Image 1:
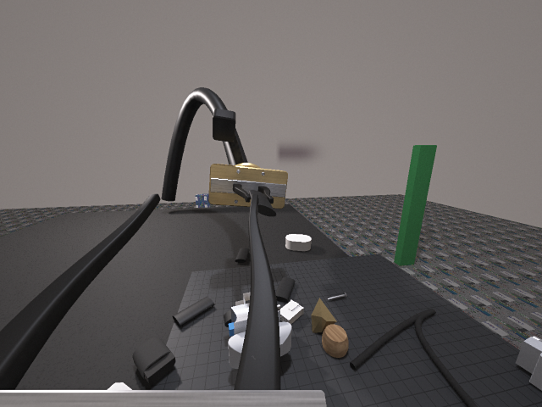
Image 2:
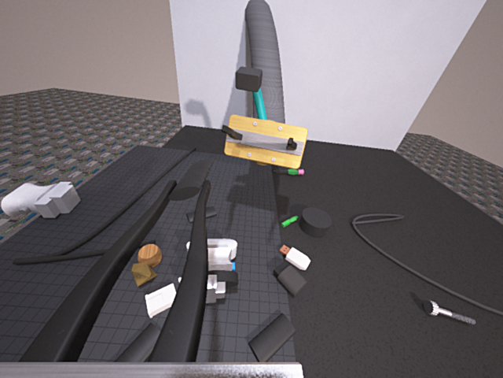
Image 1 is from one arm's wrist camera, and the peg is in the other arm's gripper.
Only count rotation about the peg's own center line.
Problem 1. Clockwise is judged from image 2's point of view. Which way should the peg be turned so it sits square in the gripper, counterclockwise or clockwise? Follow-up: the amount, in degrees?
19 deg clockwise
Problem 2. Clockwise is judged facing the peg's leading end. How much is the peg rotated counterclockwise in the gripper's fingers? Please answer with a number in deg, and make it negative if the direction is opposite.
-19
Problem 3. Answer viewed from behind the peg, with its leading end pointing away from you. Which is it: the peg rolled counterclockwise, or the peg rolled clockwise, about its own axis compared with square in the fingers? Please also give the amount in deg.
19 deg counterclockwise
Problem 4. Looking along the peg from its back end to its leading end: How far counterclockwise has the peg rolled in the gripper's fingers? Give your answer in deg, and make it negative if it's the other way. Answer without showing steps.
19
